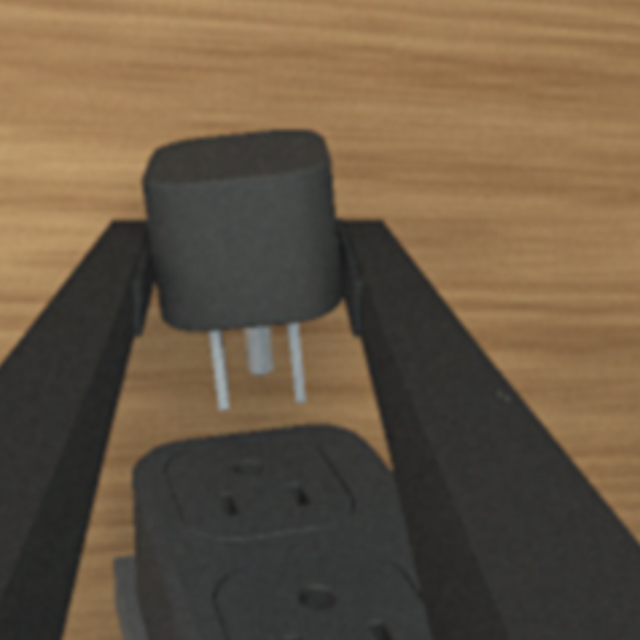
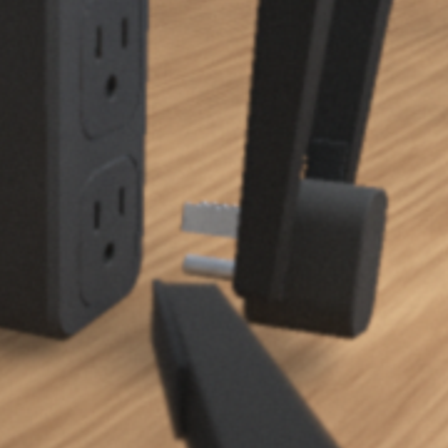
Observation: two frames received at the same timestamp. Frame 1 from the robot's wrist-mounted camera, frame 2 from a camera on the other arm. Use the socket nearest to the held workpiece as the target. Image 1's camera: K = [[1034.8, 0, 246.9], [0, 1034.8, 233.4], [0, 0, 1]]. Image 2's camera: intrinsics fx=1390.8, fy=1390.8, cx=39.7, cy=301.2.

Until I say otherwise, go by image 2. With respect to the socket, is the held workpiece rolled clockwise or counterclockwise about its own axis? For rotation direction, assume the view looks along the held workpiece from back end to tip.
clockwise
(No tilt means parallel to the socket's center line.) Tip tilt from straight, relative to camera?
6° toward the camera.
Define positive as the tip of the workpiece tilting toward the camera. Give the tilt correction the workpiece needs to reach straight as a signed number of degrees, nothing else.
-6
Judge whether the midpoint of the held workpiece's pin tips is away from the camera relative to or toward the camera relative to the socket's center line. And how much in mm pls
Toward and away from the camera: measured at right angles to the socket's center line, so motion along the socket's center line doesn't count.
toward, 1 mm
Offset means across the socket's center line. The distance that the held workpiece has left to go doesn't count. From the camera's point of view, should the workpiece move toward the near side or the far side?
Toward the far side.
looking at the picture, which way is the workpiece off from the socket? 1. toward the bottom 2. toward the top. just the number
2
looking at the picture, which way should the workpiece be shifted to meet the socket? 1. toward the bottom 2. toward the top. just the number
1
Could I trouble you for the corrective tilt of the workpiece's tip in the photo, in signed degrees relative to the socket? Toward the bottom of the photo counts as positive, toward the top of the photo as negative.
-2°
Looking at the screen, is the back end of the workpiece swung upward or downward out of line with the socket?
upward
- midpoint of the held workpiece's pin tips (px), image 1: [262, 385]
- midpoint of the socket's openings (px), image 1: [257, 483]
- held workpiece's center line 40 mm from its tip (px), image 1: [236, 160]
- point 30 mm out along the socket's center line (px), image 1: [257, 327]
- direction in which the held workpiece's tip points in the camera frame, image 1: [0.11, 0.95, 0.30]
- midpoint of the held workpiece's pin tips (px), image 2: [187, 238]
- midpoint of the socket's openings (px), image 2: [109, 230]
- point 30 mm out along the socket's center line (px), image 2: [230, 251]
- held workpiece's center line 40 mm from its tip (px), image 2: [366, 263]
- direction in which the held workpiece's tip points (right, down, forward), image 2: [-0.92, -0.15, 0.36]
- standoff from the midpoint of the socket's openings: 20 mm
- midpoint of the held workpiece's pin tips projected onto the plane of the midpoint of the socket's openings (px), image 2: [108, 225]
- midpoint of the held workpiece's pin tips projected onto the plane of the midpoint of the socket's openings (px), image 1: [261, 487]
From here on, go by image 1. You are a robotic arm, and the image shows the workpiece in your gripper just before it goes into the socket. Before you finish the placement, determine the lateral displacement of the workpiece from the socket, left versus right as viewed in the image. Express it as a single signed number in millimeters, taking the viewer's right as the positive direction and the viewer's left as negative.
+1 mm
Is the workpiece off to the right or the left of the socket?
It's off to the right.
